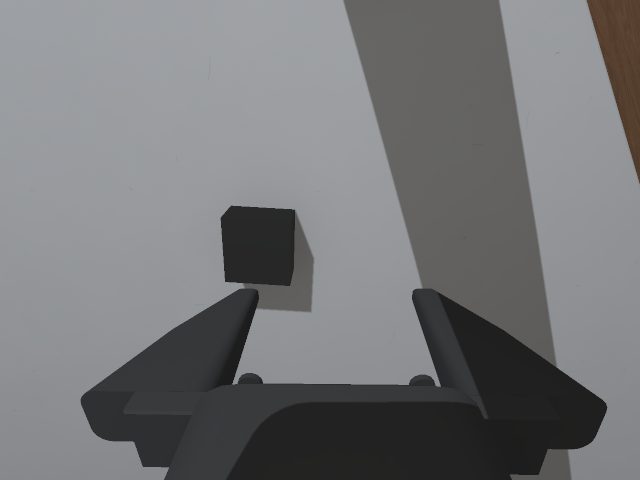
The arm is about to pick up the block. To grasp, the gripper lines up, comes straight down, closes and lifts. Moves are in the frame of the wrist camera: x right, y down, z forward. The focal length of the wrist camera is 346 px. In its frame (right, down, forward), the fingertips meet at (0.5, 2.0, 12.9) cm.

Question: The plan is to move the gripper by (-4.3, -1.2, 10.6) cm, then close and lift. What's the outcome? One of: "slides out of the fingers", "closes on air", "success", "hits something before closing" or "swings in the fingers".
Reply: success

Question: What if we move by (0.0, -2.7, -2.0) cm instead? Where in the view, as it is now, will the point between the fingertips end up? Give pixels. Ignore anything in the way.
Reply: (337, 219)

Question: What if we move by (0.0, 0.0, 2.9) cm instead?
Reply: (331, 284)

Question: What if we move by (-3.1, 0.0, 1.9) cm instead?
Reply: (259, 287)

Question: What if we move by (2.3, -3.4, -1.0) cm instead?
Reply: (403, 199)

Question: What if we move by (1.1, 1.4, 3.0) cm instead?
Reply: (355, 314)

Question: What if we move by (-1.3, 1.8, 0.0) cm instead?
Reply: (299, 344)

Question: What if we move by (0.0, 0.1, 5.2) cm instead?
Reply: (330, 281)
